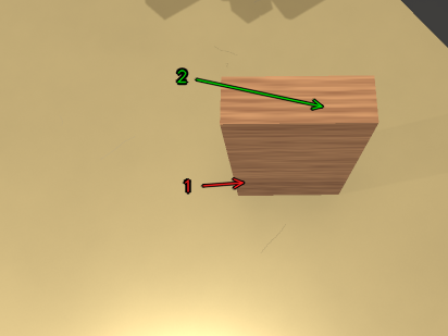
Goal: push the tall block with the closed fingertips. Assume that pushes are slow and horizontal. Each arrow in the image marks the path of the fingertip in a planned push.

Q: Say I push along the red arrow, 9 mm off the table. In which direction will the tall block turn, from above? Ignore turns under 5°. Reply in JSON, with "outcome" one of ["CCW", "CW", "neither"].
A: {"outcome": "neither"}
